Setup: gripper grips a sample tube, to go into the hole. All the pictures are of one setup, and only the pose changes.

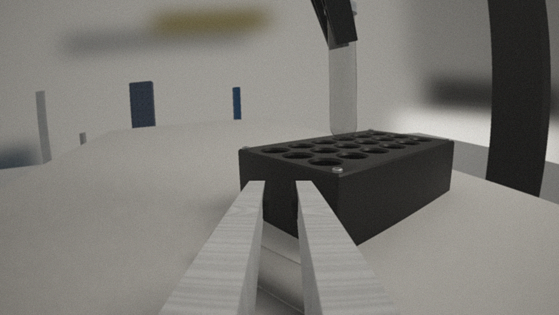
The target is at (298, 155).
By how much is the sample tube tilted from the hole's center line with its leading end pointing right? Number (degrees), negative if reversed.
0
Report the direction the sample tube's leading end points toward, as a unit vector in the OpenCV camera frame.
[0.03, 0.97, 0.22]
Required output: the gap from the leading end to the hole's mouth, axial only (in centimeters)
1.10 cm

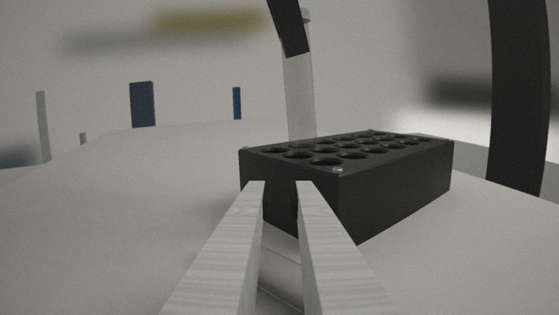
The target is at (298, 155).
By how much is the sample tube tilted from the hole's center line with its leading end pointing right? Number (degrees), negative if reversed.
3
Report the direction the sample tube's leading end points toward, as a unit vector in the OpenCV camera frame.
[0.08, 0.97, 0.23]
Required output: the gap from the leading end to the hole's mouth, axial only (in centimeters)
0.30 cm

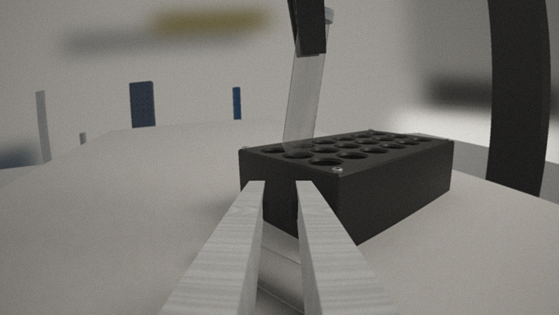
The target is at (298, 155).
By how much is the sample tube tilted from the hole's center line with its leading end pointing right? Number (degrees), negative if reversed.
-9
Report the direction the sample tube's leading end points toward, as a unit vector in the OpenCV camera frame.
[-0.13, 0.95, 0.27]
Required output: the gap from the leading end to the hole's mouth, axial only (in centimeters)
0.22 cm
